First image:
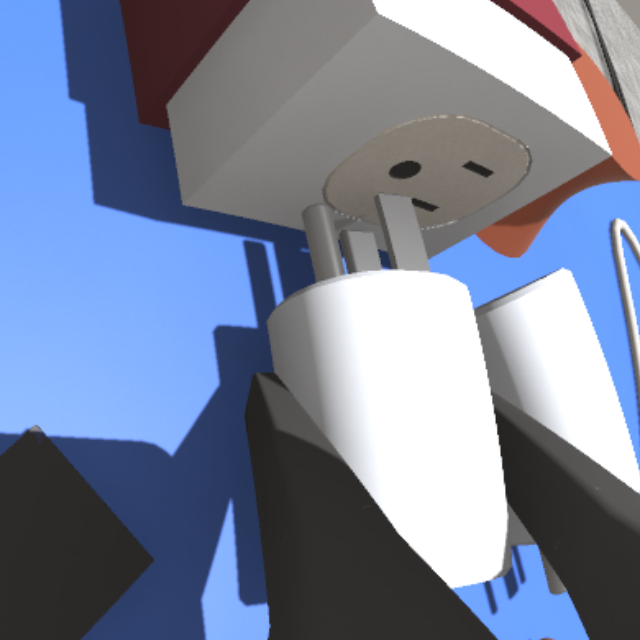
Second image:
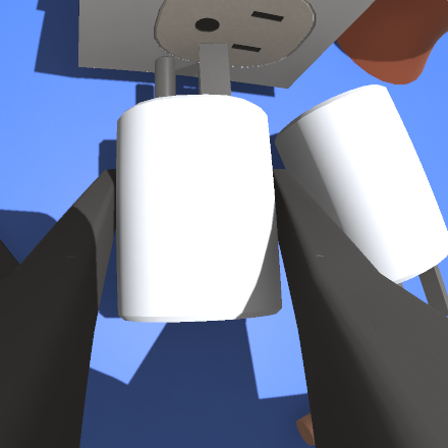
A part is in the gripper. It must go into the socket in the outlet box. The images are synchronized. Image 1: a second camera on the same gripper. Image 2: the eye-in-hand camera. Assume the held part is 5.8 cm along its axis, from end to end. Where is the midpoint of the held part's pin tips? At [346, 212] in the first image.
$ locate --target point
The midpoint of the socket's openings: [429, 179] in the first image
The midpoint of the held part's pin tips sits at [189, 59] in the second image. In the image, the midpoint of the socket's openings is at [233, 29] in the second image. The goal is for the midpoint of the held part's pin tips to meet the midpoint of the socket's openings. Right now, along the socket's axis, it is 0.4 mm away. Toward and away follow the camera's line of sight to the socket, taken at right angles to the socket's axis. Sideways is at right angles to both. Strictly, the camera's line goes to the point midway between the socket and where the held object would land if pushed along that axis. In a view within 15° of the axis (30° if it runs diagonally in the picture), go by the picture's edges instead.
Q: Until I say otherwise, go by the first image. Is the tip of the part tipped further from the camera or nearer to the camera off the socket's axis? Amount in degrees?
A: 1° nearer

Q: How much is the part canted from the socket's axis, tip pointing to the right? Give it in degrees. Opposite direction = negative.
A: -1

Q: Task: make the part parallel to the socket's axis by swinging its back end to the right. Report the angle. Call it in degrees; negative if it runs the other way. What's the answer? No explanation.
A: -1

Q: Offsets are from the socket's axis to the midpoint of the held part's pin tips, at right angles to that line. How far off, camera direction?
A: 3.5 mm too far from the camera.

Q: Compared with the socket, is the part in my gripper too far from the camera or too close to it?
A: It's too far from the camera.

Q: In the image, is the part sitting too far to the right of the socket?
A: No

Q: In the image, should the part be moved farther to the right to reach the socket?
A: Yes

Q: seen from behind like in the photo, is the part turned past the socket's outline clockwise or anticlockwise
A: anticlockwise

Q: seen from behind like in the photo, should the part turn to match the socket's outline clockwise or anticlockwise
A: clockwise
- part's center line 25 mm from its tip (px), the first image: [379, 361]
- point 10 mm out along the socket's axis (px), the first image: [446, 238]
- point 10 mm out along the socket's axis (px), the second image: [236, 69]
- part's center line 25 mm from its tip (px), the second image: [193, 159]
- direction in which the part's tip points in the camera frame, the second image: [-0.04, -0.97, 0.22]
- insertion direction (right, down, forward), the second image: [-0.02, -0.97, 0.23]
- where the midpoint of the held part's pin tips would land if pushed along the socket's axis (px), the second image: [189, 57]
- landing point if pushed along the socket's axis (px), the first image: [346, 209]
